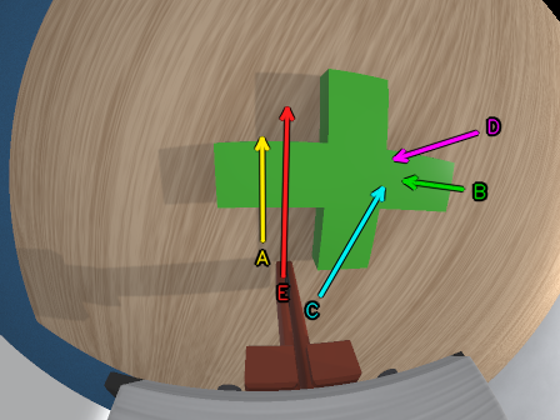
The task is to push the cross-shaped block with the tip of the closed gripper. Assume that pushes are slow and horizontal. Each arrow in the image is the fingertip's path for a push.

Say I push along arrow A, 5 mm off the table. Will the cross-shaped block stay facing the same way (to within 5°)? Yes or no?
No

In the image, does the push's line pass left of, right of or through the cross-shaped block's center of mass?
Left of it

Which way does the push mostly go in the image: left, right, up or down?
up

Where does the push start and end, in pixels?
From (262, 240) to (262, 138)
